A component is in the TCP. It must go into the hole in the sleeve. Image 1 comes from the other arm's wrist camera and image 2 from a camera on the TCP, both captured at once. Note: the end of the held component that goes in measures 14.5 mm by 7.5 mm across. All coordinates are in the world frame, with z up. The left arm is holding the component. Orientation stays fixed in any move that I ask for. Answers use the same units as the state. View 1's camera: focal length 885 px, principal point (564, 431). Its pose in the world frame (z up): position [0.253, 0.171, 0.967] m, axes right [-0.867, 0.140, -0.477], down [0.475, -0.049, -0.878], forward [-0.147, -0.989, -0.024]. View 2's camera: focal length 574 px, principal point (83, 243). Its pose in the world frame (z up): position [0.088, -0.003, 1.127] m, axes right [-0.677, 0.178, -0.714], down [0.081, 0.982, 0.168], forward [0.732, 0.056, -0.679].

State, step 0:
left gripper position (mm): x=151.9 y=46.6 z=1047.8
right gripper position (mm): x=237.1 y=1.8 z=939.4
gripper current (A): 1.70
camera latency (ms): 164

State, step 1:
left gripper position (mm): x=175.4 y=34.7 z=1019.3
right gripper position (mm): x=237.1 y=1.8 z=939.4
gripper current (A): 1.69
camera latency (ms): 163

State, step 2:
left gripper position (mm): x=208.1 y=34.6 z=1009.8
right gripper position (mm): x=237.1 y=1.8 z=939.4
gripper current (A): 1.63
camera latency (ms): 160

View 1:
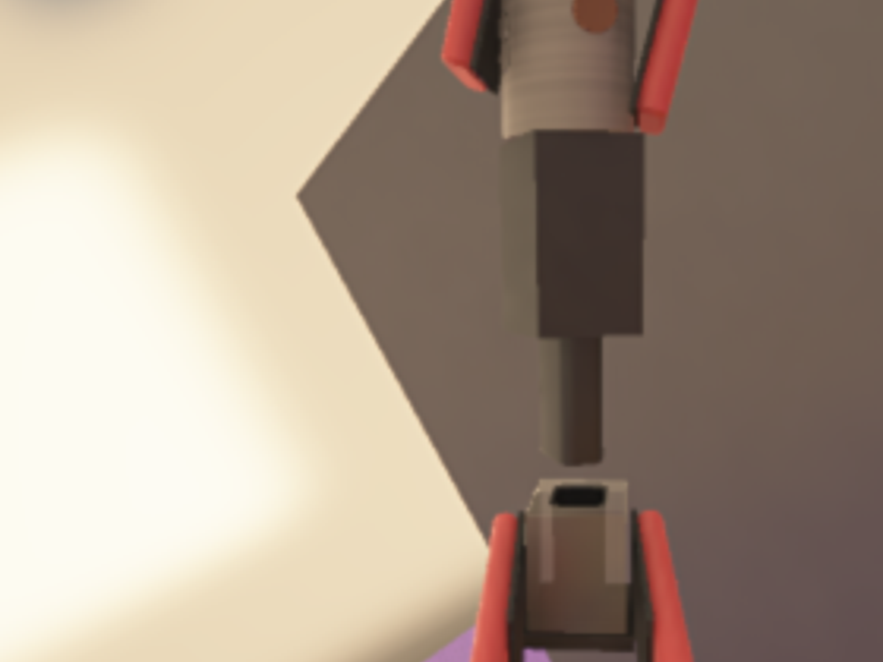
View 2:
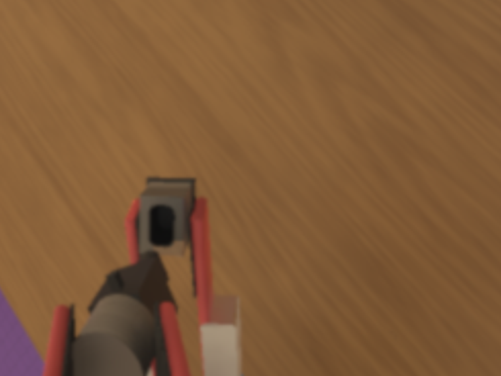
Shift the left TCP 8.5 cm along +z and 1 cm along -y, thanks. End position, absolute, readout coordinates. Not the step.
x=208.1 y=24.6 z=1094.8
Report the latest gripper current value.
1.63 A
